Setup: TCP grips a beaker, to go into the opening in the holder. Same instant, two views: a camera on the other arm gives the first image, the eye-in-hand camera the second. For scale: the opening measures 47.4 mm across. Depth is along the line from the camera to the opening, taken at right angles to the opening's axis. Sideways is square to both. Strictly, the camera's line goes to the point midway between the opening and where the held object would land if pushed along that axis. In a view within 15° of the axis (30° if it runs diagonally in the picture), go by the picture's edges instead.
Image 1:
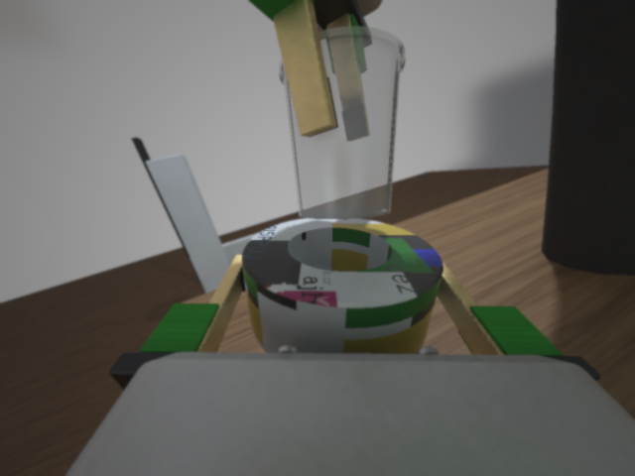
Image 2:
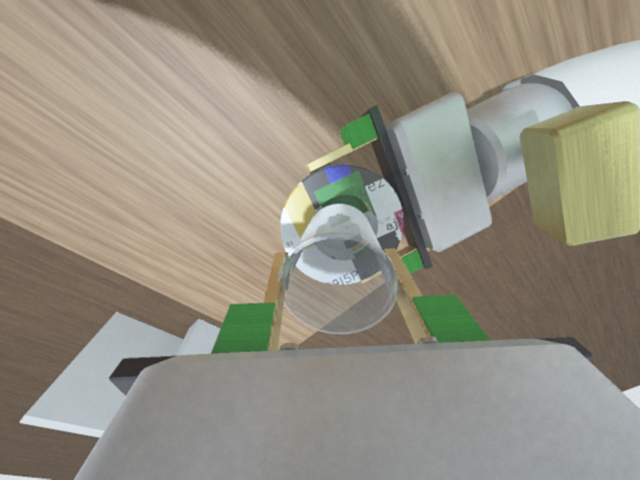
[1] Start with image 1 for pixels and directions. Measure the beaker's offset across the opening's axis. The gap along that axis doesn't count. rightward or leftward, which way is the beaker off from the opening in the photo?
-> rightward

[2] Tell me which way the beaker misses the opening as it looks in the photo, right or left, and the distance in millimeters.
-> Right, 1.4 millimeters

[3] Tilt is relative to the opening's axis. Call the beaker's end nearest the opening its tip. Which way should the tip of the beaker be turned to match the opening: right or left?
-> Left

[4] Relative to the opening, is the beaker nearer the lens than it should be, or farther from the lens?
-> Farther

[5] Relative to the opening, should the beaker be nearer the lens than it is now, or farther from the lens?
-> Nearer

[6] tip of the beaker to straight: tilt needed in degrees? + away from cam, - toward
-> +10°
